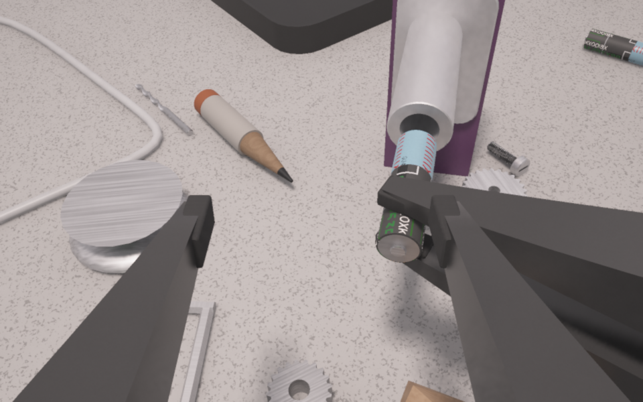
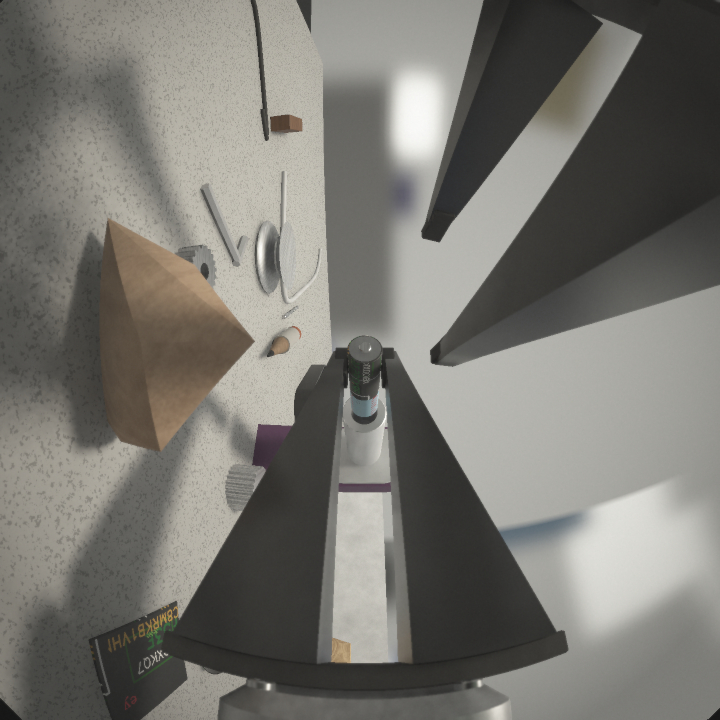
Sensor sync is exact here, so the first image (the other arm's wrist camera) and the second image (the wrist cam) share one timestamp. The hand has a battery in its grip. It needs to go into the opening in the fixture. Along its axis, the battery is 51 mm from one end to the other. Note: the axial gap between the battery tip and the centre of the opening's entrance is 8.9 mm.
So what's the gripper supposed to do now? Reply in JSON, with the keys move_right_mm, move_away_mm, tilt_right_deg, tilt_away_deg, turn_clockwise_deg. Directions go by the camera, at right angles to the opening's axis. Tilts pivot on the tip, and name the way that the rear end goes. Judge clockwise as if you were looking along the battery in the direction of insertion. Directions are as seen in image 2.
{"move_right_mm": 0.0, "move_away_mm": 0.1, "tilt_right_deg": 0, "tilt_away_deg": -1, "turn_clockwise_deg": 0}
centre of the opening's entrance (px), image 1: (419, 129)
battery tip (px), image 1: (417, 144)
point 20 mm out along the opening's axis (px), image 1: (413, 165)
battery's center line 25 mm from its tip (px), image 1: (408, 192)
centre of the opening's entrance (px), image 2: (364, 412)
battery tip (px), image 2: (364, 405)
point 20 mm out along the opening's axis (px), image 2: (364, 395)
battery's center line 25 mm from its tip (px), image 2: (364, 381)
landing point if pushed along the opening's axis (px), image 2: (364, 412)
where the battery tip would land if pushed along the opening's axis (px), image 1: (419, 129)
